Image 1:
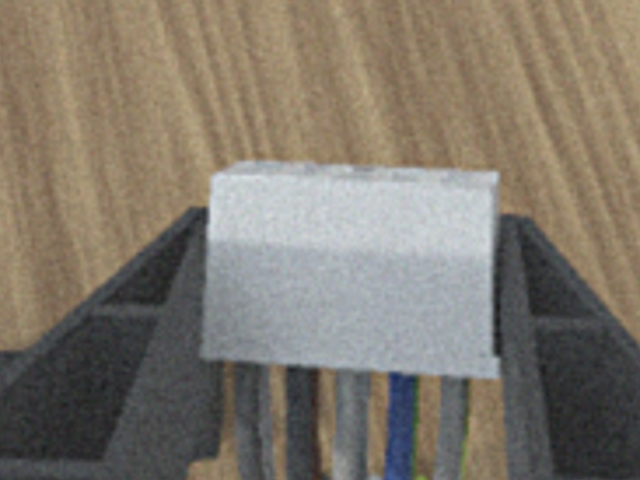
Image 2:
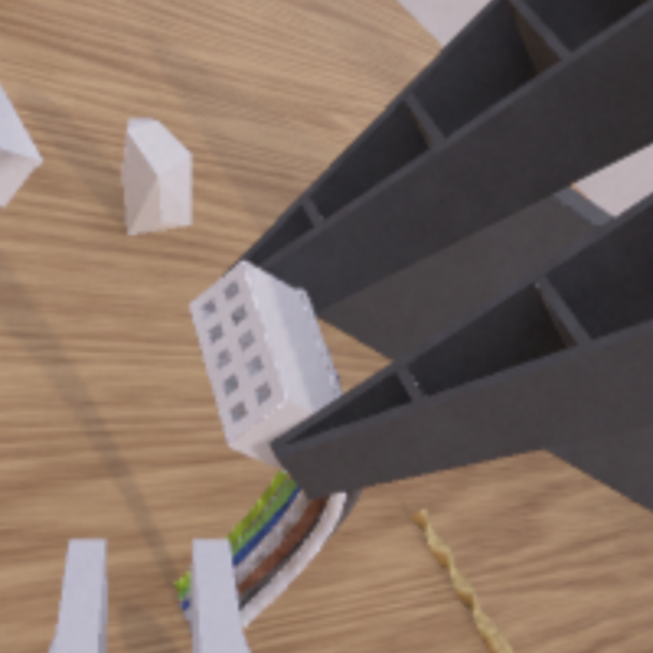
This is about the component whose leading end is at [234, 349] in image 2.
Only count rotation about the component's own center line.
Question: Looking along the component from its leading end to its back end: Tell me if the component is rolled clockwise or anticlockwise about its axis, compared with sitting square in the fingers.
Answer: Clockwise
